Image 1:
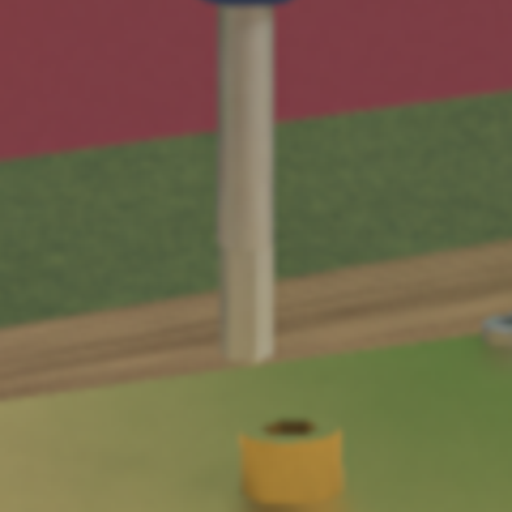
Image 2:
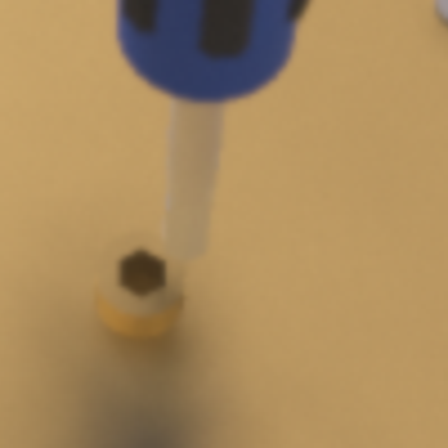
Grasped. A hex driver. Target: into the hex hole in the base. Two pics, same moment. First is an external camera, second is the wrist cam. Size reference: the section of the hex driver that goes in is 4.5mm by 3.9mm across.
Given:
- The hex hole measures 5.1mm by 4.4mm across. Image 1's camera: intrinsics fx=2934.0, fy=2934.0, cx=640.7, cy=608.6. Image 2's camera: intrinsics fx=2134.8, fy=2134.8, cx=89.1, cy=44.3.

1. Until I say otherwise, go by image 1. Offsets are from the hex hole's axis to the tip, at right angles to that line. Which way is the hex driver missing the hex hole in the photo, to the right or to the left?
It's missing it to the left.
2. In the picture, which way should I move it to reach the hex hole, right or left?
right
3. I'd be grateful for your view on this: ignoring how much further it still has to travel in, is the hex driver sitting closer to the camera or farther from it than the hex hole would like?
closer
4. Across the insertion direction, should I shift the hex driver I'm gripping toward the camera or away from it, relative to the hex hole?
I should shift it away from the camera.
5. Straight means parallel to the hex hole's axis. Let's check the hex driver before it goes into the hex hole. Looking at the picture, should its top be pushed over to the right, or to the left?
Left
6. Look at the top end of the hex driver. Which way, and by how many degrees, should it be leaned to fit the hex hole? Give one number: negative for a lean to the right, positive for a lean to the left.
+2°
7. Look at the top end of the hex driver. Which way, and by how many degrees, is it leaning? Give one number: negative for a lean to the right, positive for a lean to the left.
-2°
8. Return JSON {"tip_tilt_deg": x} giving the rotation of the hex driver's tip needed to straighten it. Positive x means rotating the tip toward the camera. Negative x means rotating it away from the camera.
{"tip_tilt_deg": 5}
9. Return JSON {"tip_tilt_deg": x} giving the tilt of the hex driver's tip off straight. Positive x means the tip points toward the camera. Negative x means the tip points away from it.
{"tip_tilt_deg": -5}
